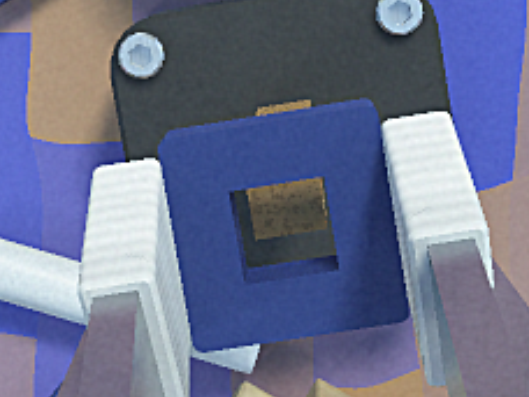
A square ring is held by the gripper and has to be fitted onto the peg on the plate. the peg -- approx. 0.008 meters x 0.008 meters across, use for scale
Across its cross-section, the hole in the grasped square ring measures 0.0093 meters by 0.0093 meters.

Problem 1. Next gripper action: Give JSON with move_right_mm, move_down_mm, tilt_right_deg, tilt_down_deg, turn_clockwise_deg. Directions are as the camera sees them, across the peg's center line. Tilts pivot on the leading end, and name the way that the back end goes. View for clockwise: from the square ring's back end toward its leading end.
{"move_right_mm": 0.0, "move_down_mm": 0.0, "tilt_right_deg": 0, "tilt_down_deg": 0, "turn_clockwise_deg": 0}
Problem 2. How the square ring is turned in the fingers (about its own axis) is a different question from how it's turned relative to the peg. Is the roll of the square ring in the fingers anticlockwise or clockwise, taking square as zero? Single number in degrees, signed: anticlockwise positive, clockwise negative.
0
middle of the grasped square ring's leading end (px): [284, 217]
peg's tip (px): [285, 198]
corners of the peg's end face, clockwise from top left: [243, 169], [315, 157], [327, 228], [255, 240]
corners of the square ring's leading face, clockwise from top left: [162, 131], [372, 96], [405, 303], [199, 334]
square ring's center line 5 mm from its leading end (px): [284, 227]
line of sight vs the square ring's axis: 11°
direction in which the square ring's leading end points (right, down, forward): [0.05, -0.12, 0.99]
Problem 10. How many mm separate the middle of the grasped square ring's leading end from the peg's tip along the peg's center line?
Hard to tell when looking along the axis: probably 0 to 15 mm. A side view would settle it.
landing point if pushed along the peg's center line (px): [285, 198]
